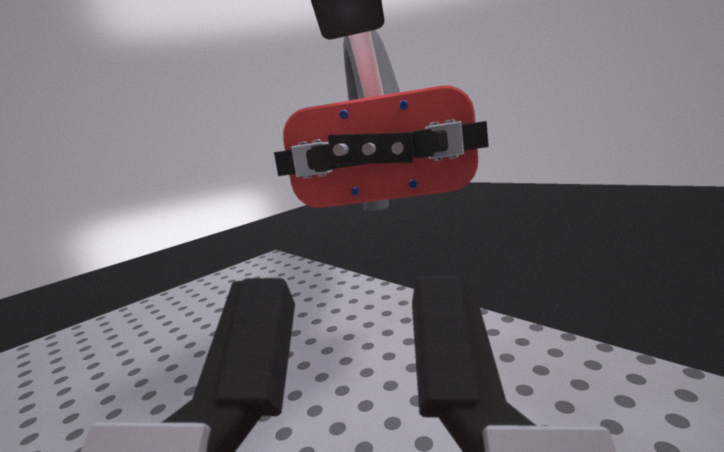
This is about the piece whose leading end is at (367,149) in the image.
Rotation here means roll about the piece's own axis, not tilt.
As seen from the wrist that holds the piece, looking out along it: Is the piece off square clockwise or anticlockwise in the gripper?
Anticlockwise
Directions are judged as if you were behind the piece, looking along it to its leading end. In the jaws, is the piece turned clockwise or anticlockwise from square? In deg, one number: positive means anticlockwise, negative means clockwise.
7
